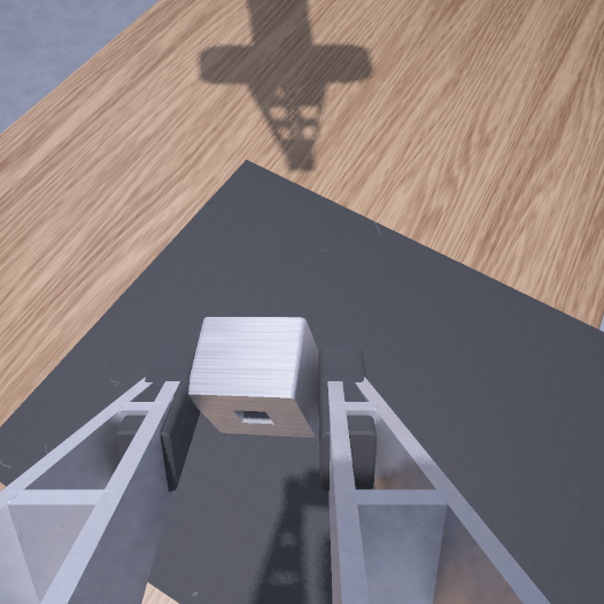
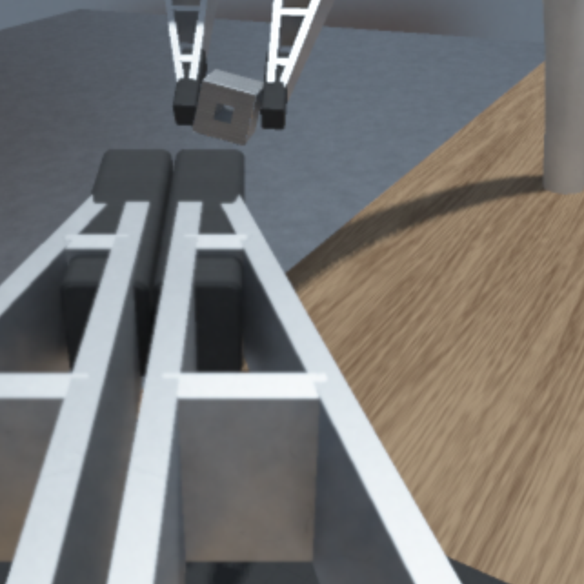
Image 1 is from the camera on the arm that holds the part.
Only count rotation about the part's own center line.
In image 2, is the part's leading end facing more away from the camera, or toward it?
Toward

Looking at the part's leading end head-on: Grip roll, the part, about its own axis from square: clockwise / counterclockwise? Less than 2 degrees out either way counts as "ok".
Clockwise

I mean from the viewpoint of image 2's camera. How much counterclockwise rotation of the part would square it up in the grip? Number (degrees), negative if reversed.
+11.4
